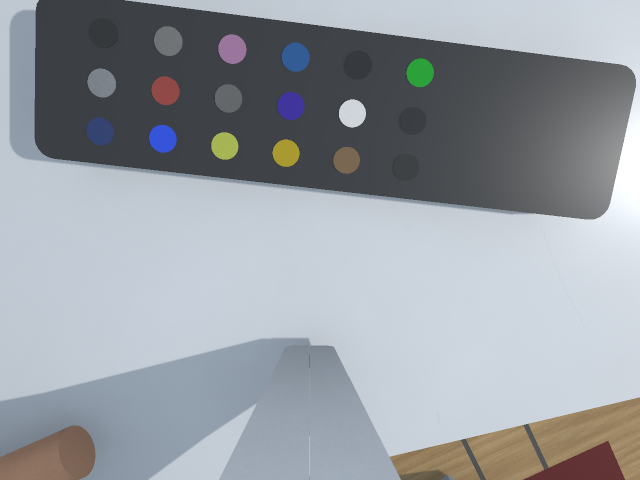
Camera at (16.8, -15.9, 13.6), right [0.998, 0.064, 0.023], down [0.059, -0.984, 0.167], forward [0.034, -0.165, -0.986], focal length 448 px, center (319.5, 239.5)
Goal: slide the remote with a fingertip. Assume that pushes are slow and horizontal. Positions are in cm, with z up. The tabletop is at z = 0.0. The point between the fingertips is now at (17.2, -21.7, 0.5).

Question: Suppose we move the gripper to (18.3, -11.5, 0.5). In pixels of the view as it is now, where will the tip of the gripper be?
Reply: (372, 4)

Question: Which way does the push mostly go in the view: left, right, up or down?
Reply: up

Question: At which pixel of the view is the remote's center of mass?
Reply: (335, 115)

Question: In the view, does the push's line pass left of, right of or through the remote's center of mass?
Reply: Right of it

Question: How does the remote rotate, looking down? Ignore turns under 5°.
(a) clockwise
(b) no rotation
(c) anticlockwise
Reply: c

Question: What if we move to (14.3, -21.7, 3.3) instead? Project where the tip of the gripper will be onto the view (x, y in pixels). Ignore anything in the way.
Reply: (193, 397)

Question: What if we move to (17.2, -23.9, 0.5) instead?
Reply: (305, 419)

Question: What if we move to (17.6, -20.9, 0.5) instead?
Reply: (325, 331)

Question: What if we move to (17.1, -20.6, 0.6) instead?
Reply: (310, 322)

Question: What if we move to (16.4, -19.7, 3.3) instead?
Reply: (281, 323)
